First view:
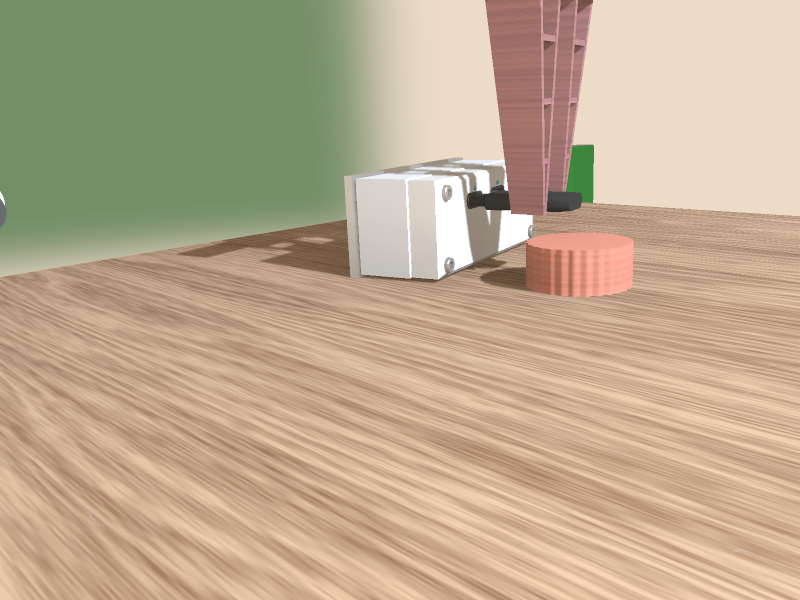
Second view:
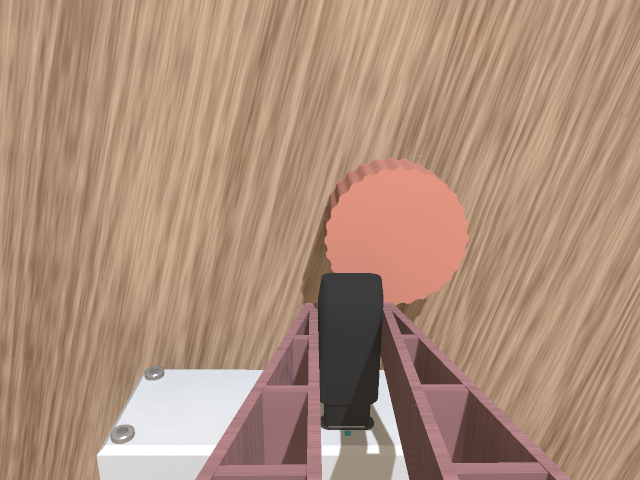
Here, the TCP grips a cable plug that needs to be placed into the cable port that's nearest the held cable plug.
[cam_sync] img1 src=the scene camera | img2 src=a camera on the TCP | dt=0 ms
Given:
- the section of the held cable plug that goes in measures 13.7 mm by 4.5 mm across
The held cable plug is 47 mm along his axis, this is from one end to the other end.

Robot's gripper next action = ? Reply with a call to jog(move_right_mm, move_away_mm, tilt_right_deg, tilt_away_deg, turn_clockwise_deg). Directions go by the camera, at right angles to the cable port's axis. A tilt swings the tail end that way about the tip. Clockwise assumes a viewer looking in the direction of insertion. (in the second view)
jog(0.0, 0.0, 0, 0, 0)
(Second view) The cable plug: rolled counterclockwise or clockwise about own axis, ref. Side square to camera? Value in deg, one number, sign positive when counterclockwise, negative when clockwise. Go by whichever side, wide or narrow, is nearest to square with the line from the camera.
+4.9
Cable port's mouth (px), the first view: [474, 199]
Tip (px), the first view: [475, 199]
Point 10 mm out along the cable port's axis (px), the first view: [495, 200]
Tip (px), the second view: [346, 421]
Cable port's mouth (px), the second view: [346, 422]
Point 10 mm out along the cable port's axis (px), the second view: [347, 393]
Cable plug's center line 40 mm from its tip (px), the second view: [350, 299]
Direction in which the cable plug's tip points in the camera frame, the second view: [-0.01, 0.95, 0.31]
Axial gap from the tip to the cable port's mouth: 0.2 mm
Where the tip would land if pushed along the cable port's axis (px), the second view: [346, 422]
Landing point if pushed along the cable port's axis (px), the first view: [474, 199]
